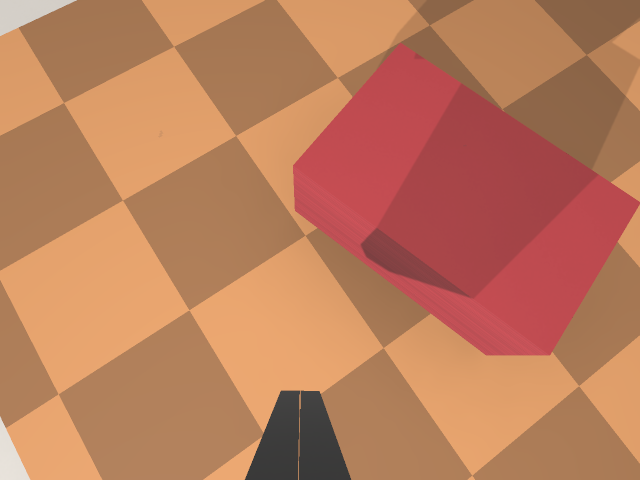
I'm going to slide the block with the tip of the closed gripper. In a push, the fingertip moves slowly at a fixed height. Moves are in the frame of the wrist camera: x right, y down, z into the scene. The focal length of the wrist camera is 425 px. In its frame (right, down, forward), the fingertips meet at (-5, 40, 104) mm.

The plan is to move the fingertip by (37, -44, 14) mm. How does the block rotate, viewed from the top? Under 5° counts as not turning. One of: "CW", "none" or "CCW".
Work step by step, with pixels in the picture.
The push goes from (299, 403) to (435, 225).
In the picture, it goes mostly up.
The center of mass is at (445, 207). Projected to the push's height, it's at (462, 190).
The push's line passes through the center of mass.
Pushing up, through the center of mass, slides it with almost no turn.
Answer: none
